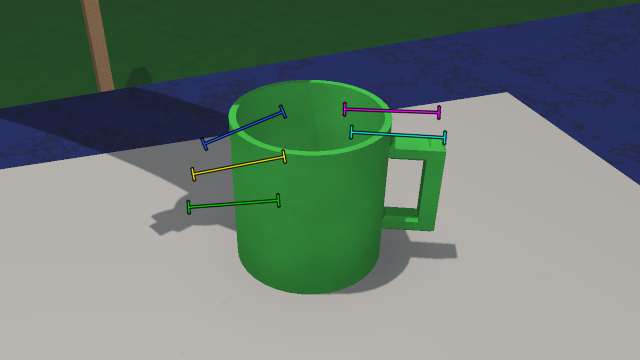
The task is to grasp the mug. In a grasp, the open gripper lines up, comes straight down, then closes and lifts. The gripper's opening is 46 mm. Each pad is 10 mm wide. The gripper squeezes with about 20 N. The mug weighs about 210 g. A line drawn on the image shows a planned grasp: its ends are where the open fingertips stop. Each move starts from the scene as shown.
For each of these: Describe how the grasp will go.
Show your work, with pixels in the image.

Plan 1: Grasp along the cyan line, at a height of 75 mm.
Open fingertips: (351, 132) and (444, 137)
Way in: clear.
The fingers overlap it by 8 mm from their tips.
Width at the pads: 4 mm
Once gripped, the pads press on it head-on.
Weight: about 210 g
Center of mass: (320, 194), 32 mm horizontally from the middle of where it's gripped
The pads can hold that.
Answer: It's held firmly, and lifts cleanly.

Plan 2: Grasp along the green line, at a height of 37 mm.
Open fingertips: (188, 207) and (278, 200)
Way in: clear.
The fingers overlap it by 46 mm from their tips.
Width at the pads: 4 mm
Once gripped, the pads press on it head-on.
Weight: about 210 g
Center of mass: (320, 194), 44 mm horizontally from the middle of where it's gripped
The pads can hold that.
Answer: It's held firmly, and lifts cleanly.

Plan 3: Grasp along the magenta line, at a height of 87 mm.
Open fingertips: (344, 109) and (438, 112)
Way in: clear.
Between the pads: nothing. They close 3 mm short of it.
Answer: The fingers miss it, and close on air.

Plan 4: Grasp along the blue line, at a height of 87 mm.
Open fingertips: (204, 144) and (282, 111)
Way in: clear.
Between the pads: nothing. They close 4 mm short of it.
Answer: The fingers miss it, and close on air.
